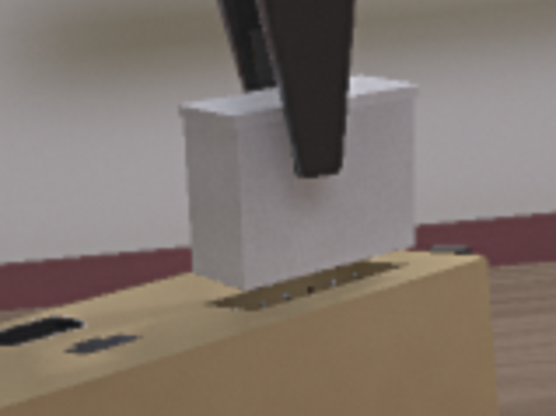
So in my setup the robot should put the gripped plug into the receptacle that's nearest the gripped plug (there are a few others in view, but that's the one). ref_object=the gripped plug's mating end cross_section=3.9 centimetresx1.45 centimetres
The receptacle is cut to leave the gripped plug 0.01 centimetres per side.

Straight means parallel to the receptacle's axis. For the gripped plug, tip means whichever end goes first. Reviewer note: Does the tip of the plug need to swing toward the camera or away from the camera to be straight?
The tip needs to swing 6° toward the camera.

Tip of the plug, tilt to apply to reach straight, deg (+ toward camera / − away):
6°

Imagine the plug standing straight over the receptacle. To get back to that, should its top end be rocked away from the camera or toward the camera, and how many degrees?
Away from the camera, 6 degrees.

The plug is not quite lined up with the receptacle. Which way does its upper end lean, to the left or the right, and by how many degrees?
To the right, 4°

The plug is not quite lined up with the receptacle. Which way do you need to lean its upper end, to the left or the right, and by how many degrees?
To the left, 4°

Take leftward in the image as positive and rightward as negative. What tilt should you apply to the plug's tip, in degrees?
-4°
